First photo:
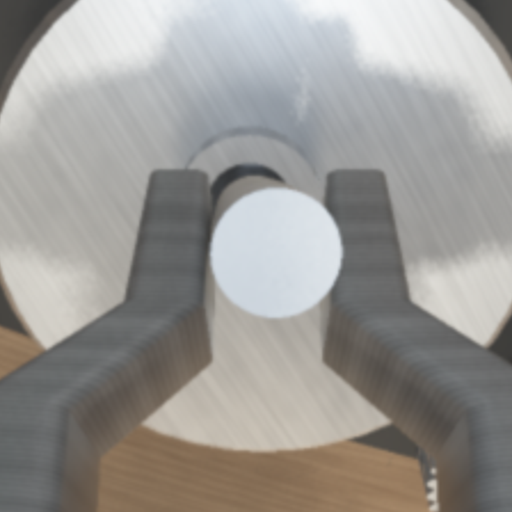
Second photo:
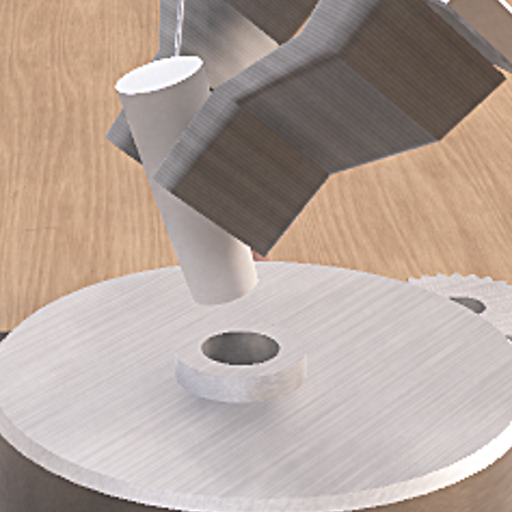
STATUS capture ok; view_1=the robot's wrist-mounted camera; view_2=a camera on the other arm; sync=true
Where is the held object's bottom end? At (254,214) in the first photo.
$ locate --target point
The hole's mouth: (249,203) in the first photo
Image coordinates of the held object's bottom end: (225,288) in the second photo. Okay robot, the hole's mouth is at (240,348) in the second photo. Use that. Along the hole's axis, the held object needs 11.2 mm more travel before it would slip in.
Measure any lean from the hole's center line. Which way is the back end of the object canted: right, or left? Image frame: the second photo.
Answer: It's canted left.

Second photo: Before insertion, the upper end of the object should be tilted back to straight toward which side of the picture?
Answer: Right

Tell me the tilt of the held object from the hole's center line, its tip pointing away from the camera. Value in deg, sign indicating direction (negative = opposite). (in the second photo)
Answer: 2

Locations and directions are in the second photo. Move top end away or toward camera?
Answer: away

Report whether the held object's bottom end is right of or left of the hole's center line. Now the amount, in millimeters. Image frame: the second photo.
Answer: left, 2.7 mm
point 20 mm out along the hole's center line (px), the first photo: (247,254)
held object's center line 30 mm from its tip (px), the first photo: (270,243)
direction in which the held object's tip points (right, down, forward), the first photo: [-0.08, -0.01, 1.00]
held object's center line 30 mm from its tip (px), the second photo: (173,123)
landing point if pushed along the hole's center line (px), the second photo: (224,348)
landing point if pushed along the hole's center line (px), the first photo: (255,188)
